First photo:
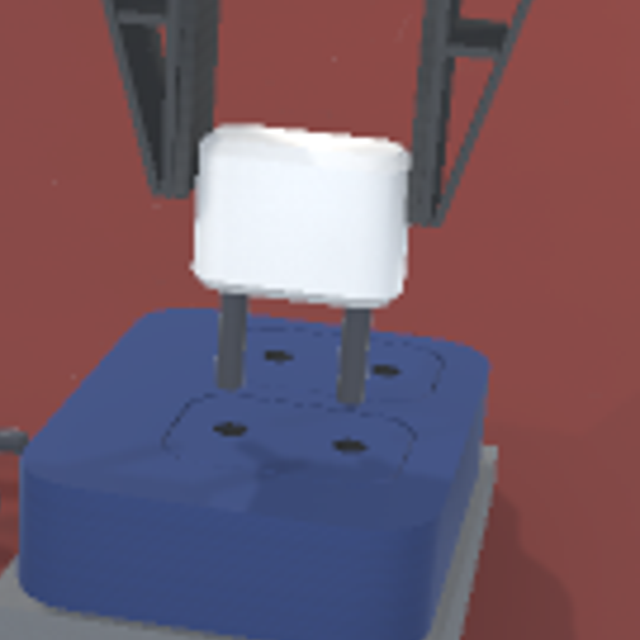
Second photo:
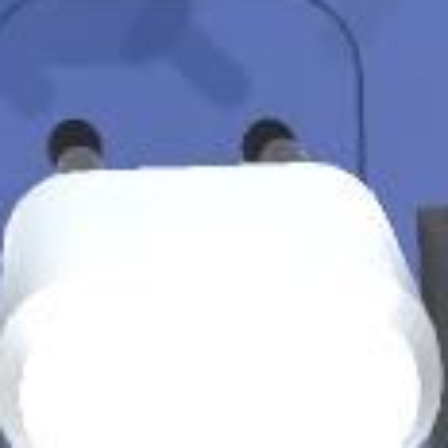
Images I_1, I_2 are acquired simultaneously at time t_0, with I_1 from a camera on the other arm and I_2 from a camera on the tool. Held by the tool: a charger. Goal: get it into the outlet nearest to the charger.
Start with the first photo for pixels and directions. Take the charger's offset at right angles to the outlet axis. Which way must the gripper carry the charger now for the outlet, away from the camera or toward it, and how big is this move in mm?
Away from the camera, 1 mm.

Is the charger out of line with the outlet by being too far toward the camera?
Yes

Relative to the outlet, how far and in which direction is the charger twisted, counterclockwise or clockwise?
It's twisted 2° counterclockwise.

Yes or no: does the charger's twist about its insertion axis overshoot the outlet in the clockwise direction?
No

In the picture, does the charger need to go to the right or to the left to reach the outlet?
It needs to go to the right.

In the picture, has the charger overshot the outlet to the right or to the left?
It has overshot to the left.
